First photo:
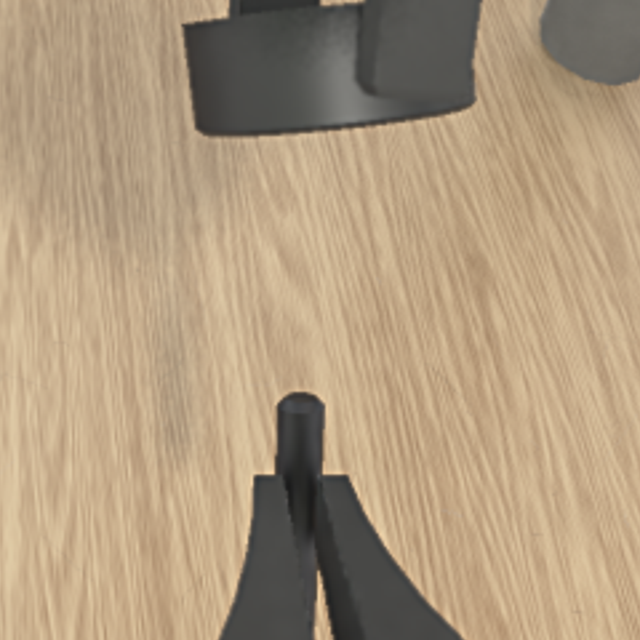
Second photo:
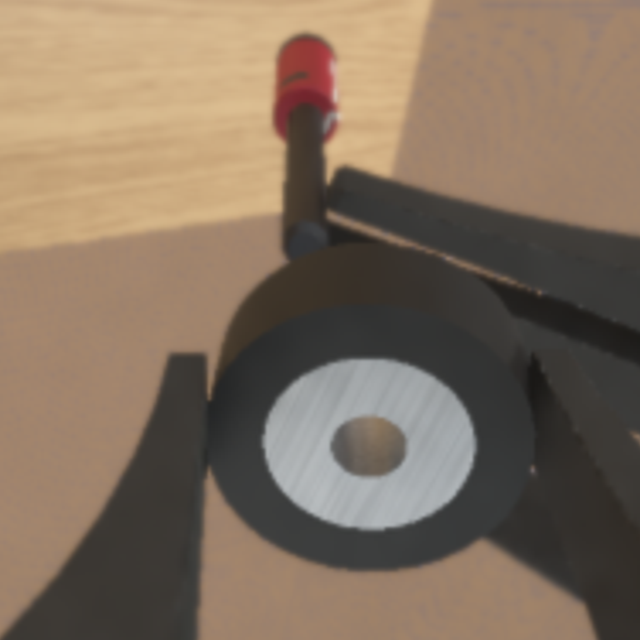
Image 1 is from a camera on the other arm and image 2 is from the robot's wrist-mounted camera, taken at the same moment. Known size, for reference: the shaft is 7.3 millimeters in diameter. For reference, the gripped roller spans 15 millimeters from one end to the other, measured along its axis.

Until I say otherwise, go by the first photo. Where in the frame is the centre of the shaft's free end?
(301, 397)

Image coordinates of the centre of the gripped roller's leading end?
(336, 117)

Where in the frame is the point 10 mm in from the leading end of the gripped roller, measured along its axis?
(327, 43)

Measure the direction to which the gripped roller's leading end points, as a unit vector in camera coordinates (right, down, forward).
[0.12, 0.96, 0.24]

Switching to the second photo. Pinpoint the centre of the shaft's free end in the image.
(304, 247)

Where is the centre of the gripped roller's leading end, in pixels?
(372, 375)

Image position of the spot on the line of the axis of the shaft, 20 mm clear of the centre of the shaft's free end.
(303, 302)

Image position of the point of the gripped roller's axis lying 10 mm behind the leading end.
(370, 423)

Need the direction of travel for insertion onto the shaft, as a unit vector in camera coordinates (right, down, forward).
[0.00, -0.31, 0.95]

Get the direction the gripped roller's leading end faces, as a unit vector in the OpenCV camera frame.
[0.06, -0.42, 0.91]

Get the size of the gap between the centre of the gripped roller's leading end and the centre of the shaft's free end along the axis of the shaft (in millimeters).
41.9 mm

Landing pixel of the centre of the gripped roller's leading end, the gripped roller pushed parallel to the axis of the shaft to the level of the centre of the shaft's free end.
(361, 247)

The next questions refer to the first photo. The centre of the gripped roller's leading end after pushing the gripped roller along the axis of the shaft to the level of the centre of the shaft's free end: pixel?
(326, 416)
